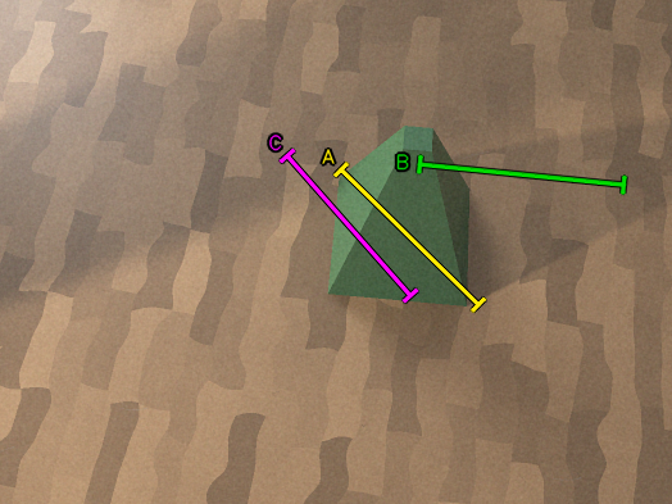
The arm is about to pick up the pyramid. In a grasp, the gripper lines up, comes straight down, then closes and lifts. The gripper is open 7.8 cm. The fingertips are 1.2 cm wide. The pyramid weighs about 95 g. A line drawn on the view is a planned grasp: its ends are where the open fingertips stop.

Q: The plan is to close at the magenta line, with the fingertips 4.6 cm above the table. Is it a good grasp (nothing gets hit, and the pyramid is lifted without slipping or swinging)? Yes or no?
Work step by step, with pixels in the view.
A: Open fingertips: [287, 155] and [410, 295]
Way in: clear.
Between the pads: nothing. They close 0.6 cm to the side of it.
Answer: No
